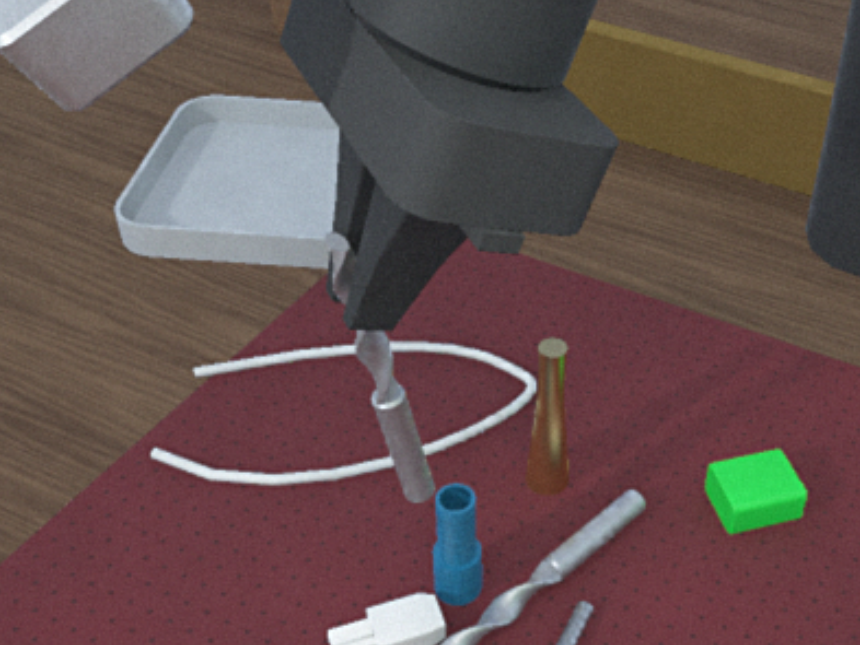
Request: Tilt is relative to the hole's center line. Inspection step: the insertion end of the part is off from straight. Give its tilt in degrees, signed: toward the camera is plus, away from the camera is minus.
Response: -3°

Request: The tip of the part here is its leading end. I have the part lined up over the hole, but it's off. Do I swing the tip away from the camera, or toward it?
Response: Toward the camera.

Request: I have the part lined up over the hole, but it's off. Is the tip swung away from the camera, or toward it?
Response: Away from the camera.

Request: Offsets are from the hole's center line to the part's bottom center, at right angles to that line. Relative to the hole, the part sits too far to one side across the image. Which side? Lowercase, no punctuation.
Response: left

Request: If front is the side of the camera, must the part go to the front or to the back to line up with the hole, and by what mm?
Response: To the back, 5 mm.

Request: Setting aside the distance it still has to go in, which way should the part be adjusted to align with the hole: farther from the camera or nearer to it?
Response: Farther

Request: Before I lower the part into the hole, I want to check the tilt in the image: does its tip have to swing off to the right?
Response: No
